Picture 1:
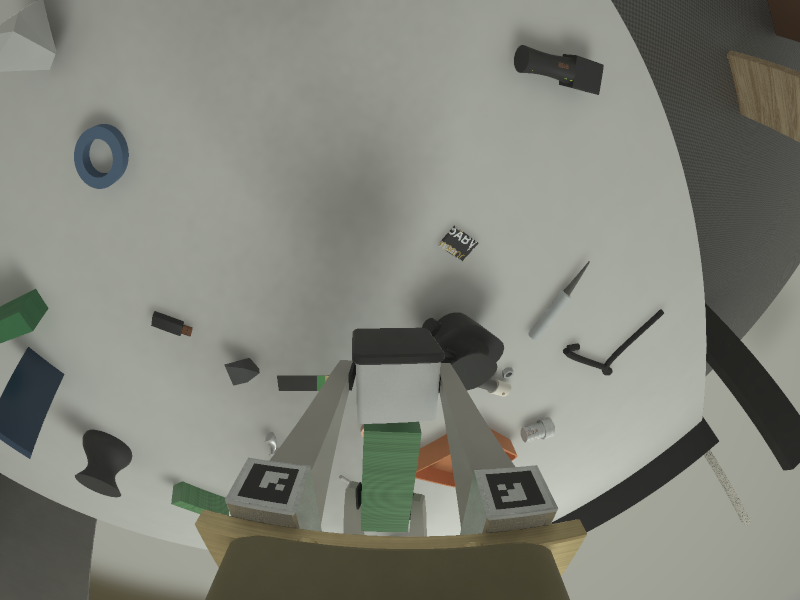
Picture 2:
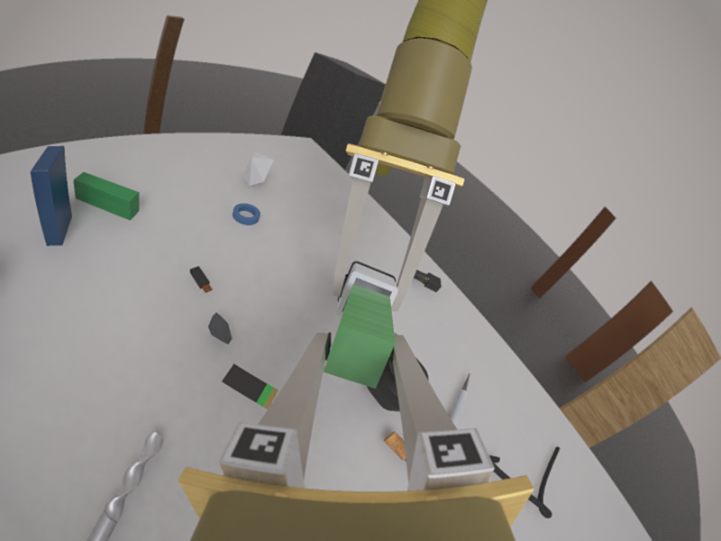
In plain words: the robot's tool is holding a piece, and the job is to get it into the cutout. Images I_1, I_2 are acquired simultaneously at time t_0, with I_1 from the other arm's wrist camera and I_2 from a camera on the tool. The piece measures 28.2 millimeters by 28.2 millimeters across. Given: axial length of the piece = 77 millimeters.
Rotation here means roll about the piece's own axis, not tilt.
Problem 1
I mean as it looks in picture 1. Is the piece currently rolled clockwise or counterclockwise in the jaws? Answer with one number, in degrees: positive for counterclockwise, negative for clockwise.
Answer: 17
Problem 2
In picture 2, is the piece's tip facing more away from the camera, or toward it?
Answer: Away
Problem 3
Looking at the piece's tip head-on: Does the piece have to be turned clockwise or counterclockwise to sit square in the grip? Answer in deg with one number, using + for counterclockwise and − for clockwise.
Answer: -17
